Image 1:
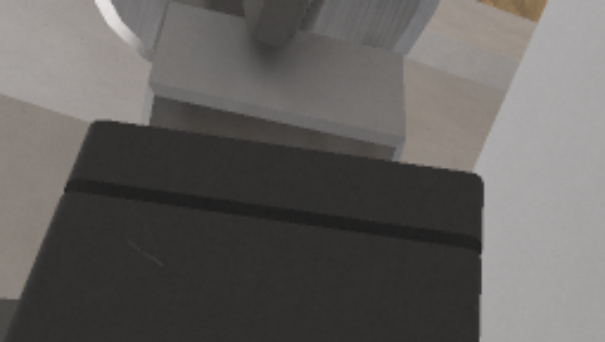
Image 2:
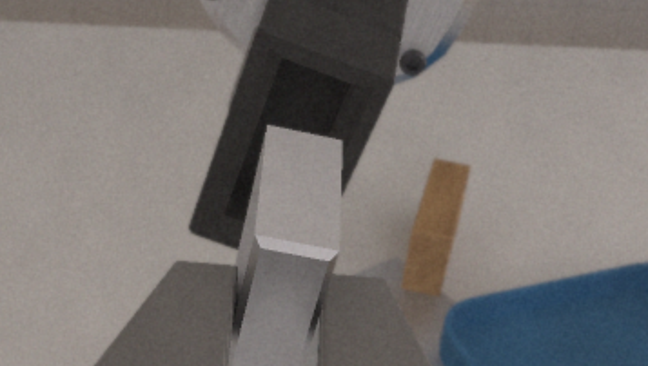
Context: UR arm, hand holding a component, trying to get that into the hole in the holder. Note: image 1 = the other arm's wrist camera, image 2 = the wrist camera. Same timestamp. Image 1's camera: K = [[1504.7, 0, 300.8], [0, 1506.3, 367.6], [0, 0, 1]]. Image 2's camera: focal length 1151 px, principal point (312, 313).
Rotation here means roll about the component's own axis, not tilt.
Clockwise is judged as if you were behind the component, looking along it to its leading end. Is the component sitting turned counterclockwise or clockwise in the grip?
clockwise
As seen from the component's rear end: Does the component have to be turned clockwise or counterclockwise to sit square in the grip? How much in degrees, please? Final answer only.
counterclockwise, 7.8 deg
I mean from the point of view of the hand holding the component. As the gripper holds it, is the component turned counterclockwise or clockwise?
clockwise
